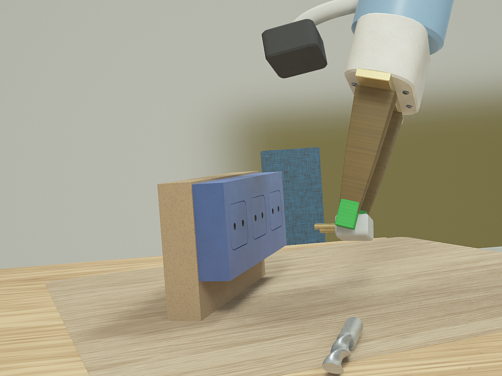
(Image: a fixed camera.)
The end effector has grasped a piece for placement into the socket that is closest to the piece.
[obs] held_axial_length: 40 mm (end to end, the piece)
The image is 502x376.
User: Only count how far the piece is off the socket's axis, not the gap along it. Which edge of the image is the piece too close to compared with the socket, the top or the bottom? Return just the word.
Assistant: bottom
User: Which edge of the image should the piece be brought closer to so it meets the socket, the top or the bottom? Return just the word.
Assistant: top
